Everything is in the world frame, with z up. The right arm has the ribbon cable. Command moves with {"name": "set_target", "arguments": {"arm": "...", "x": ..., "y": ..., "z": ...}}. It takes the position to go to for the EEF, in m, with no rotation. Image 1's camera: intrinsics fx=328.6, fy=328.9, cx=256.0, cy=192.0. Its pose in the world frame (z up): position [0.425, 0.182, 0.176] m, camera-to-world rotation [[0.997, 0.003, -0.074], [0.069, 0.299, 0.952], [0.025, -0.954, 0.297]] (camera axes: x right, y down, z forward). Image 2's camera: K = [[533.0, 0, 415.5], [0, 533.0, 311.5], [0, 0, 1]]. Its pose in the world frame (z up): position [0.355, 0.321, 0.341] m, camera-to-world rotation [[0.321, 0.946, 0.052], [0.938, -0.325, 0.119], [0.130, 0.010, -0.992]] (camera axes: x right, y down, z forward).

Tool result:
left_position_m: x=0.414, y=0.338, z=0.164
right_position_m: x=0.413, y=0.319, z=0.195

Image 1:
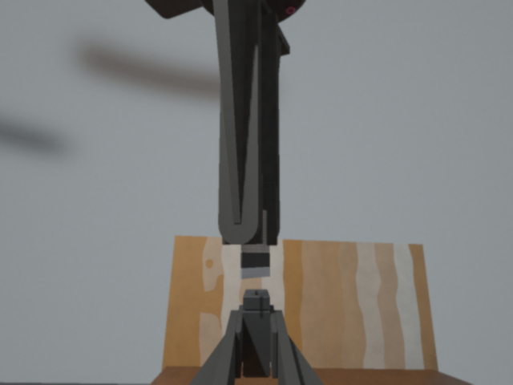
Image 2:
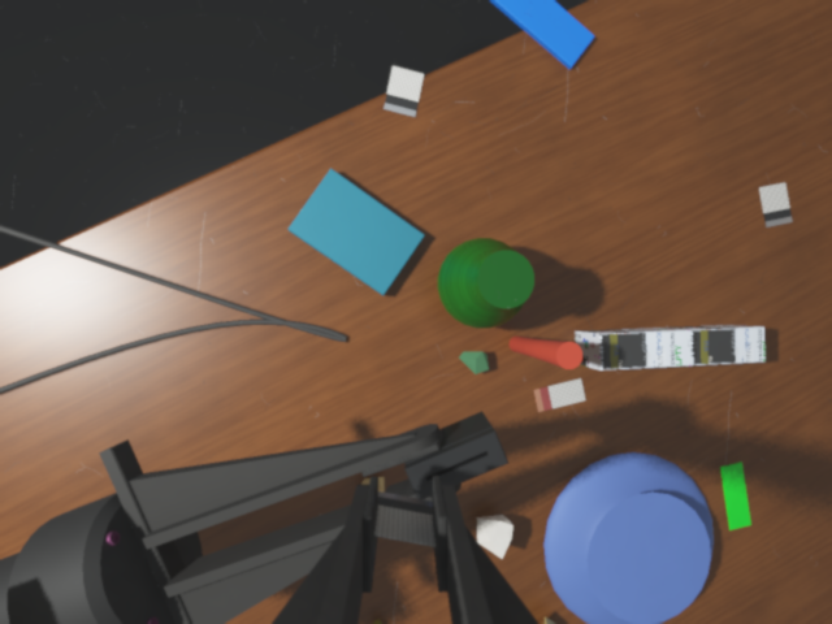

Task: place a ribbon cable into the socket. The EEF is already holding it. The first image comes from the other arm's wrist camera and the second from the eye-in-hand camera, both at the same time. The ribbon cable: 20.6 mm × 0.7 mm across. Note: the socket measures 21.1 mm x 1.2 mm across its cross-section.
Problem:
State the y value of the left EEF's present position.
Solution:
0.338
